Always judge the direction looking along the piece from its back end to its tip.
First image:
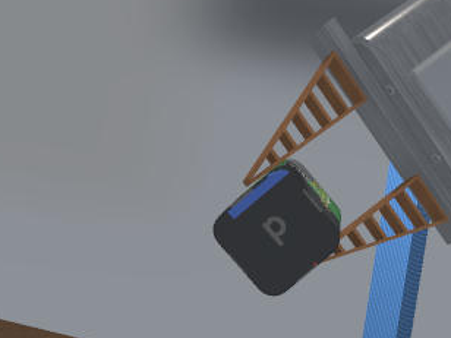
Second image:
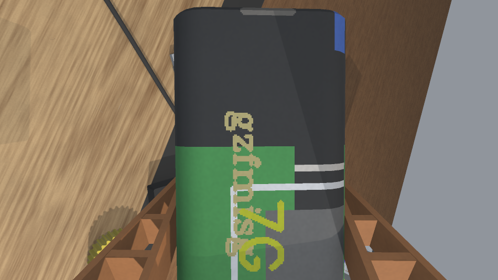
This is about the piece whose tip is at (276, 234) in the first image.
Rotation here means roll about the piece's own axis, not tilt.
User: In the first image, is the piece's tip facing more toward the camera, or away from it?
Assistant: Toward

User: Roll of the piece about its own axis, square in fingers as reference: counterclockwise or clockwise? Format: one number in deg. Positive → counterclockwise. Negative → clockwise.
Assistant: -5
